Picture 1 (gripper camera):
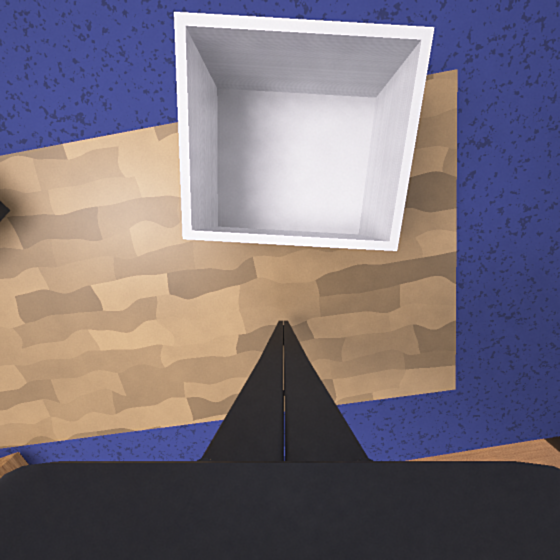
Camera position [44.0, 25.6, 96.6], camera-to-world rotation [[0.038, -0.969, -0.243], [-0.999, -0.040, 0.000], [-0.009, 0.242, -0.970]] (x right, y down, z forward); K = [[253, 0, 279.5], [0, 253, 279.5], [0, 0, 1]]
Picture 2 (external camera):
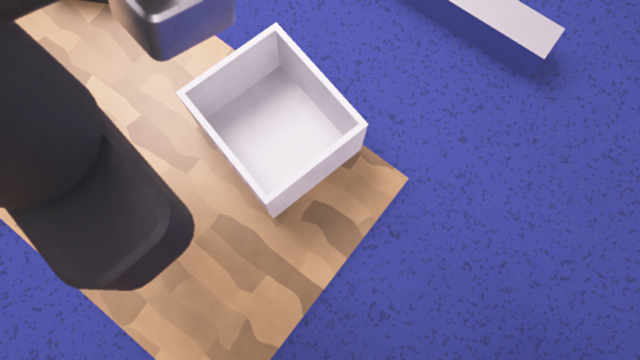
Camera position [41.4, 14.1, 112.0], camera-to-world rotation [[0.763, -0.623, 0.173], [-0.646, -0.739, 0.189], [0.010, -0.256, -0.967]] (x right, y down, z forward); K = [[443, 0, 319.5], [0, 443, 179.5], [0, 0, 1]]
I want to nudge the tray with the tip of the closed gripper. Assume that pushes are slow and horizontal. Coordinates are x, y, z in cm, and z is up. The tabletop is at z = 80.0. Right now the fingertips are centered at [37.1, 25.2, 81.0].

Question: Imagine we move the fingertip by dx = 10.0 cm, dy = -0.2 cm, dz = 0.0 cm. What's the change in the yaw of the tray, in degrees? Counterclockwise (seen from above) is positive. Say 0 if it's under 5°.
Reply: 0

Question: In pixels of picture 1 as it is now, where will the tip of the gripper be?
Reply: [294, 160]

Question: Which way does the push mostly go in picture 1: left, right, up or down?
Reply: up

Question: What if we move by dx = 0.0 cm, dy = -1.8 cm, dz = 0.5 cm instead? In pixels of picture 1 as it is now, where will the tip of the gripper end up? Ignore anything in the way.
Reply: [311, 328]

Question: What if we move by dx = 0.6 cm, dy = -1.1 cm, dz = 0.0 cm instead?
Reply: [301, 315]

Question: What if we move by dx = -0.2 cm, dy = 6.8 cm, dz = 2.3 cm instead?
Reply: [165, 339]
